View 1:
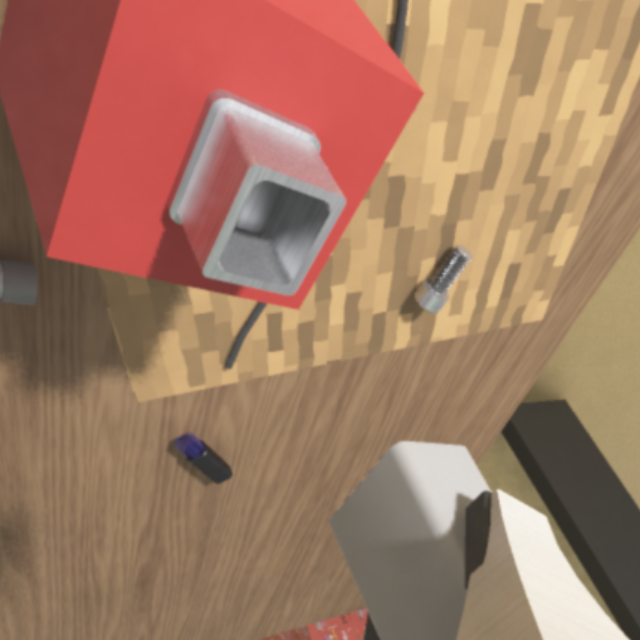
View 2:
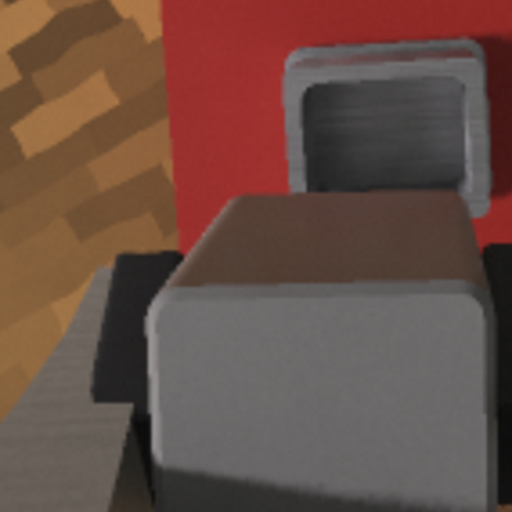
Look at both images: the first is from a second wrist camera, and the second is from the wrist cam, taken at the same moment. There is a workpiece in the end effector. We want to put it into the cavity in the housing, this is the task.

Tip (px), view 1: (396, 482)
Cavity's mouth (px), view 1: (275, 237)
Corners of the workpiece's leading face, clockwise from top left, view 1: (395, 440), (463, 445), (397, 517), (328, 519)
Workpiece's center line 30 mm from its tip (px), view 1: (457, 603)
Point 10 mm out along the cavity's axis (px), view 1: (287, 260)
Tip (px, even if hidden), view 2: (347, 282)
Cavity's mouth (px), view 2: (386, 143)
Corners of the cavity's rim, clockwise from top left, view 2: (299, 84), (466, 74), (473, 201), (307, 211)
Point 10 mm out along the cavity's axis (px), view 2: (385, 150)
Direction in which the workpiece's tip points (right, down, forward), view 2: [0.00, -0.11, 0.99]
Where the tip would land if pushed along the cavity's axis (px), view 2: (369, 169)
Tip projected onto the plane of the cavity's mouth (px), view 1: (265, 222)

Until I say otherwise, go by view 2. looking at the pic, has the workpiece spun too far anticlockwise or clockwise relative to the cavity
clockwise

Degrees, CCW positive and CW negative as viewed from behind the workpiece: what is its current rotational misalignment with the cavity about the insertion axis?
-2°

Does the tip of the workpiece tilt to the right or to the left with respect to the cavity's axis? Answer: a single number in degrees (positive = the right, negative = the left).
0

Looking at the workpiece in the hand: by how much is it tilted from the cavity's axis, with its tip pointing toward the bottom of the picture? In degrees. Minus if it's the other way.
0

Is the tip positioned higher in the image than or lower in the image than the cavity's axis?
Lower

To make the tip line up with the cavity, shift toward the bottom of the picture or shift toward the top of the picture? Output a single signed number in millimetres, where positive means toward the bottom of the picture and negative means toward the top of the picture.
-4.7

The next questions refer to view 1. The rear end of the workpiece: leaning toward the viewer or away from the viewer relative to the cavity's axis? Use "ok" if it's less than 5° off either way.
ok
